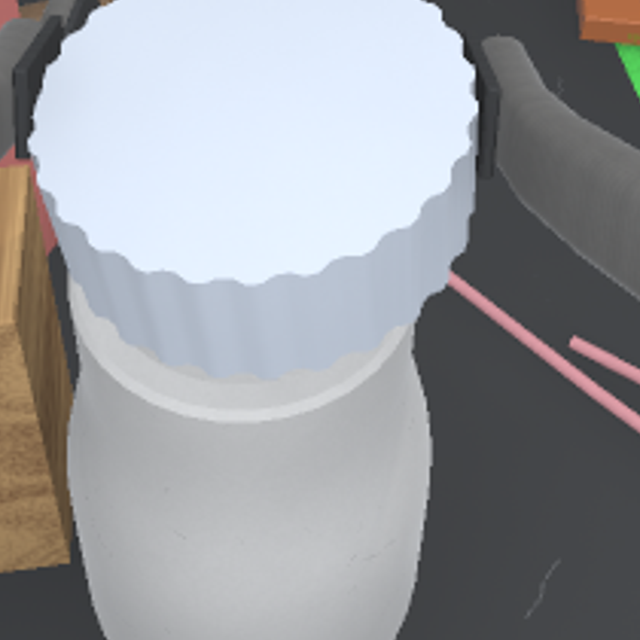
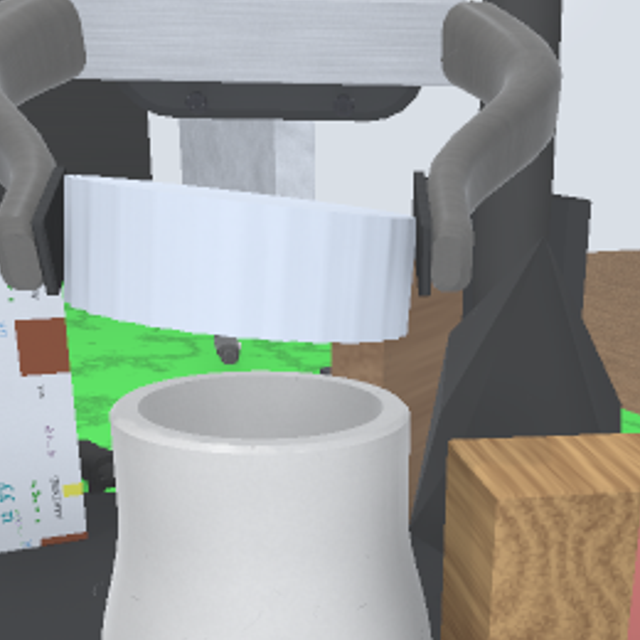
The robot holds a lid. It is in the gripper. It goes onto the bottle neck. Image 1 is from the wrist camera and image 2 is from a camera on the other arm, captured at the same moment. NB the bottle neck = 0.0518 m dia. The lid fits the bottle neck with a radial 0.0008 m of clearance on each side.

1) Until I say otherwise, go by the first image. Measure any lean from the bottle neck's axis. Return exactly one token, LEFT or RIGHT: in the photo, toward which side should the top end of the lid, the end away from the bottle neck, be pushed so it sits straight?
RIGHT
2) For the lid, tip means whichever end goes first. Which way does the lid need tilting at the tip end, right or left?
Left
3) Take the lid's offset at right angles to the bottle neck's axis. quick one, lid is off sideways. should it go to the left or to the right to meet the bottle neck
to the left
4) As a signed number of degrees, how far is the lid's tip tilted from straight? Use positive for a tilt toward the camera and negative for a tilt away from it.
-4°
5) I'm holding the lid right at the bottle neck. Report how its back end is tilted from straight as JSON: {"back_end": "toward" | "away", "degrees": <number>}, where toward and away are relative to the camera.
{"back_end": "toward", "degrees": 4}
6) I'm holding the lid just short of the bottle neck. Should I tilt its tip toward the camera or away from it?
Toward the camera.
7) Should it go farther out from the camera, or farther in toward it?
Farther out from the camera, 1.0 mm.
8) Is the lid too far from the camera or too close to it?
Too close to the camera, by 1.0 mm.
